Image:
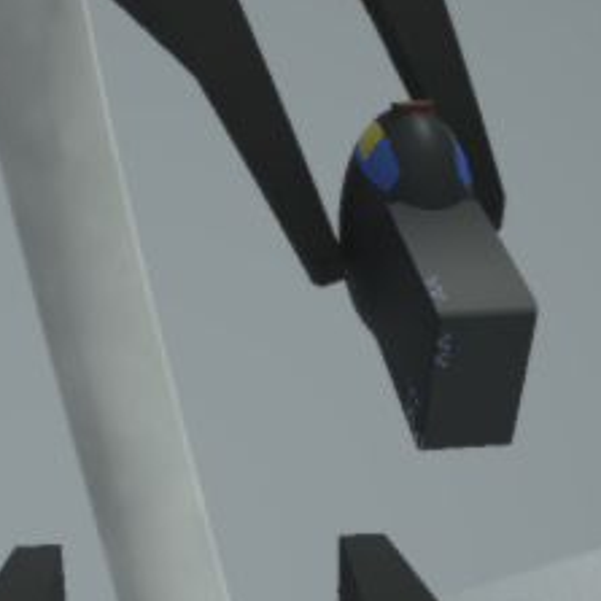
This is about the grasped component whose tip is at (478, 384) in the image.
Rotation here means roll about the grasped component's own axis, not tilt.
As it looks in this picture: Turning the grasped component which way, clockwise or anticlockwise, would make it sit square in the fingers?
anticlockwise
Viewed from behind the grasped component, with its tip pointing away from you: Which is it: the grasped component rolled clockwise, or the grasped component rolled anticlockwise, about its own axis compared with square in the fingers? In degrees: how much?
anticlockwise, 16 degrees
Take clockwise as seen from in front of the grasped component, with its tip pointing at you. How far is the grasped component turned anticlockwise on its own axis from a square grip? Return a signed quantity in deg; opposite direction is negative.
-16
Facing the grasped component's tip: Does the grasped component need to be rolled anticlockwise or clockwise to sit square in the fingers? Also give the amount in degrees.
anticlockwise, 16 degrees
